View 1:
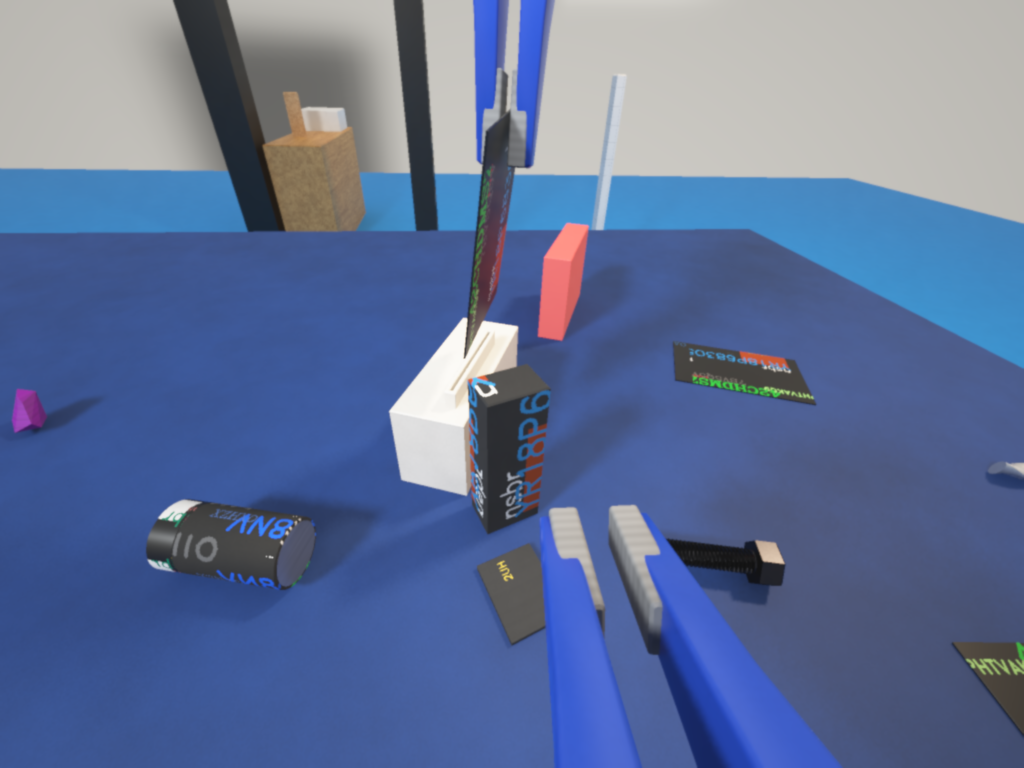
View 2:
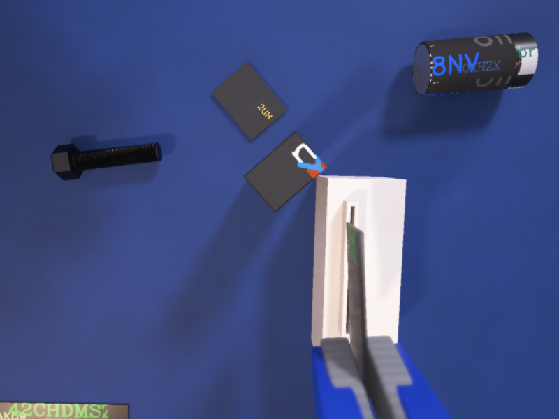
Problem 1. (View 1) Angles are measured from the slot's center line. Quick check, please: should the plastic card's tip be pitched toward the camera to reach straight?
Yes
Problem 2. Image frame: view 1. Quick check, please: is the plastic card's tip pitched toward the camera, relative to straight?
No
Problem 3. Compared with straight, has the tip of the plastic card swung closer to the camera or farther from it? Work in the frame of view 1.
farther
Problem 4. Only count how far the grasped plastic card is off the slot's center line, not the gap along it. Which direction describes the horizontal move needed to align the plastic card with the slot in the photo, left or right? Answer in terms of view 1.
Left
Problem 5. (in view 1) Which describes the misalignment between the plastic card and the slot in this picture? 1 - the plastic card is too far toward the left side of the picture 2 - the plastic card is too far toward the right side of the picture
2
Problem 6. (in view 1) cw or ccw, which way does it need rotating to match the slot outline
cw
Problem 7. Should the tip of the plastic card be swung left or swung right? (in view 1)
It should be swung right.
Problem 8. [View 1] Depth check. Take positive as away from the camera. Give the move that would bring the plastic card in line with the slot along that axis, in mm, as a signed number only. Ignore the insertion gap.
-3
